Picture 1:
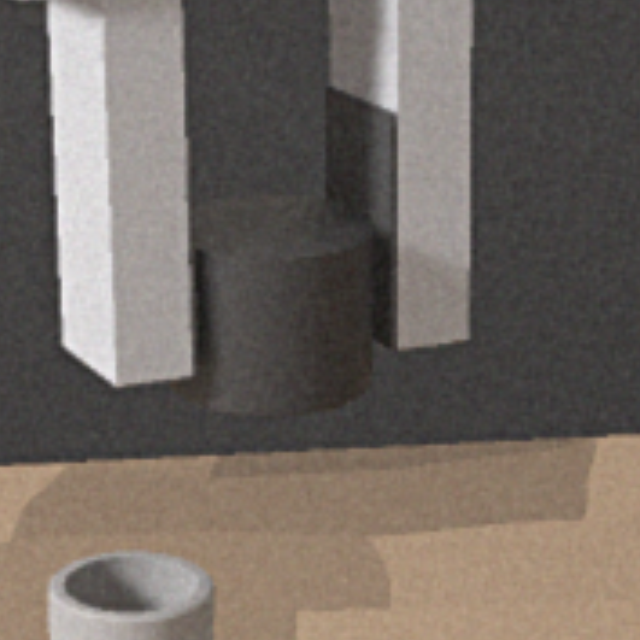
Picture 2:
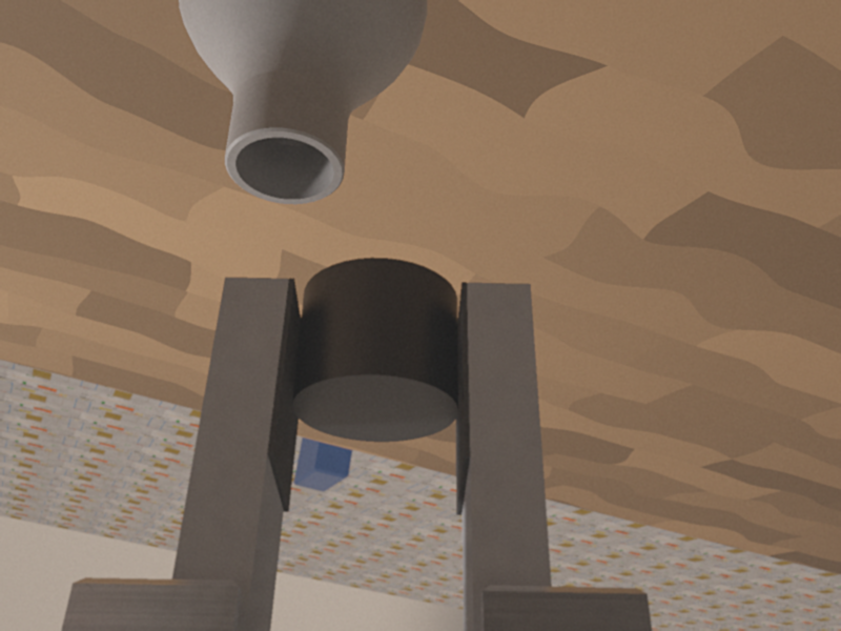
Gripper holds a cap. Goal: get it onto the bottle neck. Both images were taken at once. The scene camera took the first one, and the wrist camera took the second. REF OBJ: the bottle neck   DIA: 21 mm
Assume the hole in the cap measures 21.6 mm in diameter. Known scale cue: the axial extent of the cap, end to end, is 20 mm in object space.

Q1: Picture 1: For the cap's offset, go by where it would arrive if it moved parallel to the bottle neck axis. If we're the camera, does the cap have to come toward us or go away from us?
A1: toward us
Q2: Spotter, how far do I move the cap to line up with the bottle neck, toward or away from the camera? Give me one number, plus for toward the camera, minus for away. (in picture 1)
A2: +5.3 mm
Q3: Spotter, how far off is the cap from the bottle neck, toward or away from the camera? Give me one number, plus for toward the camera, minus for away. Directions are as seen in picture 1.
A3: -5.3 mm
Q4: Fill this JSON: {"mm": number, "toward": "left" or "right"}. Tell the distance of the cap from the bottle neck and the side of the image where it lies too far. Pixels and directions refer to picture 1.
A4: {"mm": 17.2, "toward": "right"}
